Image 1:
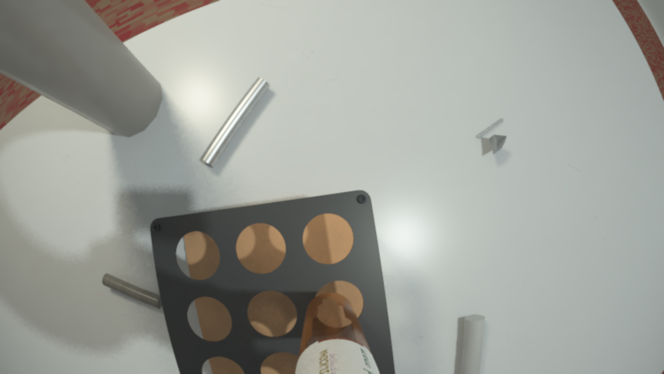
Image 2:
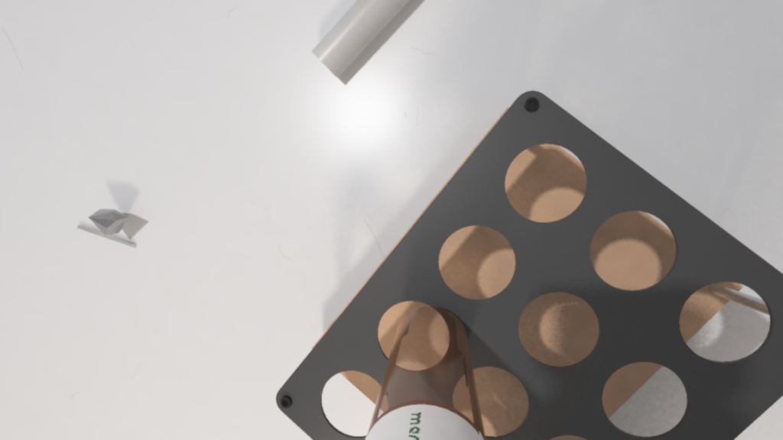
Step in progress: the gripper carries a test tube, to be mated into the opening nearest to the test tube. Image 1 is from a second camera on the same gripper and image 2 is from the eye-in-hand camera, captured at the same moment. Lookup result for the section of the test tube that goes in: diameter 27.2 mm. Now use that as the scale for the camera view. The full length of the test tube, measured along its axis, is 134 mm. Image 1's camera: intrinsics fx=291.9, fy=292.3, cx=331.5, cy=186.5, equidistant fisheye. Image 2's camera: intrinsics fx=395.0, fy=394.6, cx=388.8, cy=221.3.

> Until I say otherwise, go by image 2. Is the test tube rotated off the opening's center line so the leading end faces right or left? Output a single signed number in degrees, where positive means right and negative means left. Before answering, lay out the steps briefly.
Leading end at (431, 339)
50 mm back along its center line: (427, 415)
If it were straight, that would be at (418, 409)
The difference has a component of 10.7 px right
At about 3.96 px/mm, that's 10.7 / 3.96 = 2.7 mm
Its back end leans asin(2.7 / 50) = 3° that way, so its leading end points left
Answer: -3

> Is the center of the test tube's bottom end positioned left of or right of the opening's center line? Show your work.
Leading end at (431, 339), opening at (412, 336)
Gap along the axis ≈ 1.9 mm
Pushed straight in, it lands at (431, 338)
Its miss has a component of 18.6 px right
Scale that way ≈ 2.6 px/mm
Offset = 18.6 / 2.6 = 7.2 mm
Answer: Right
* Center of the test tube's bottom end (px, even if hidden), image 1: (330, 315)
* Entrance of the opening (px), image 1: (338, 305)
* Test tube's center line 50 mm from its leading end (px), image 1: (334, 352)
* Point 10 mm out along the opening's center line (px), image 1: (341, 309)
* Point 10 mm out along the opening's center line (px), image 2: (409, 346)
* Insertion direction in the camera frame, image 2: [0.17, -0.07, 0.98]
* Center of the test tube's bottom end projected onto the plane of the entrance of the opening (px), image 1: (330, 314)
